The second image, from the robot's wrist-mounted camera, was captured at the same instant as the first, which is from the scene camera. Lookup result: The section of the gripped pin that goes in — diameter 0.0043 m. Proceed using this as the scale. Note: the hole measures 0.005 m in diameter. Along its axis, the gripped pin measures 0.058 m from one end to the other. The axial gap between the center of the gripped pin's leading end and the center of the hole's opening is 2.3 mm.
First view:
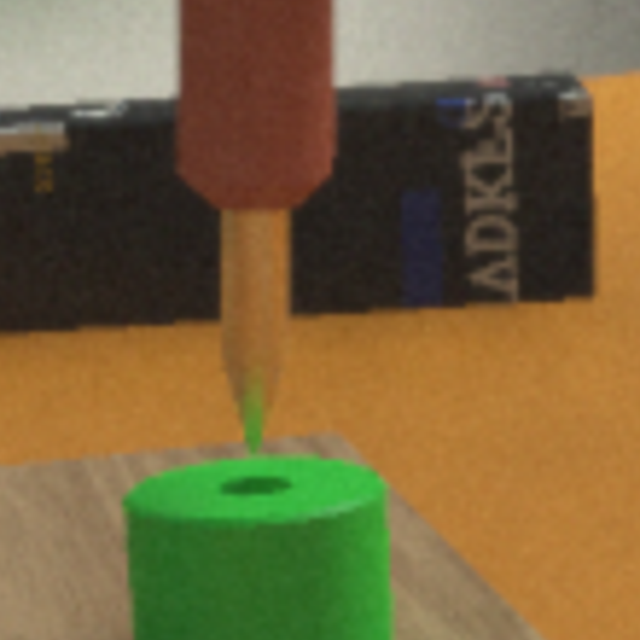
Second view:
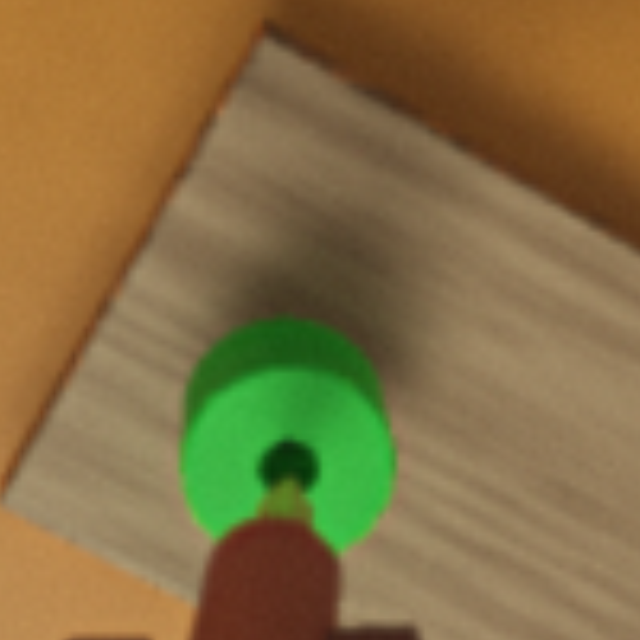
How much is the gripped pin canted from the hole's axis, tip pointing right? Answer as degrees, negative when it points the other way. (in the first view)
-3.7

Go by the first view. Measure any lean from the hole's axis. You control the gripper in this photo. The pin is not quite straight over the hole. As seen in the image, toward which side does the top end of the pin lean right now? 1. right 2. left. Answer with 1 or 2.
1

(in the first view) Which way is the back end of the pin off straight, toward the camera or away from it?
Toward the camera, by 4.6°.
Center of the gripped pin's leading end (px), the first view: (253, 451)
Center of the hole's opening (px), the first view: (253, 486)
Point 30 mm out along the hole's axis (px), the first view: (224, 15)
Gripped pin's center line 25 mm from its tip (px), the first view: (255, 62)
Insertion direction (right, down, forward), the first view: [0.06, 0.95, 0.31]
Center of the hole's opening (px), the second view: (288, 469)
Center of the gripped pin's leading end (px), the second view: (289, 482)
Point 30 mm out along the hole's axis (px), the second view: (306, 633)
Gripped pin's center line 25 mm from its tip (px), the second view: (267, 617)
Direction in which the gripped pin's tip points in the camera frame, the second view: [0.09, -0.42, 0.90]
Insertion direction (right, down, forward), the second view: [-0.01, -0.42, 0.91]
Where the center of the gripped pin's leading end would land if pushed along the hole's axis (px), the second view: (288, 471)
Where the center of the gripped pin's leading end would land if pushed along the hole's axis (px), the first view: (255, 485)

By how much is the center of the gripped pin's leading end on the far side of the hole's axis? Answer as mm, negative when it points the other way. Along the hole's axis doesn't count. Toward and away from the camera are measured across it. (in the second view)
0
